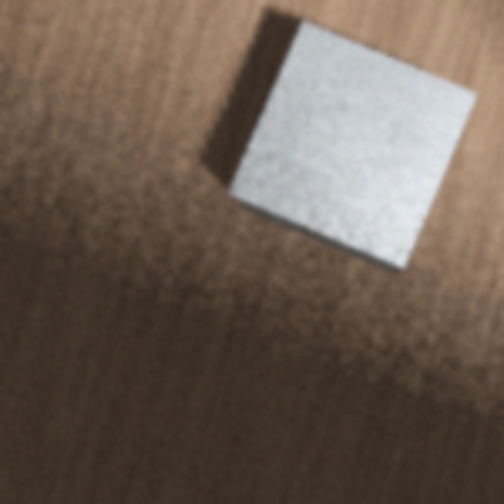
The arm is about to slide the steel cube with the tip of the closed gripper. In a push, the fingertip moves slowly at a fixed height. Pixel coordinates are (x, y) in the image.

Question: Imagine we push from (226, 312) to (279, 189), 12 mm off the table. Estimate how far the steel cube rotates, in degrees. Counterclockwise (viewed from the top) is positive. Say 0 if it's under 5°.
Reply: -11
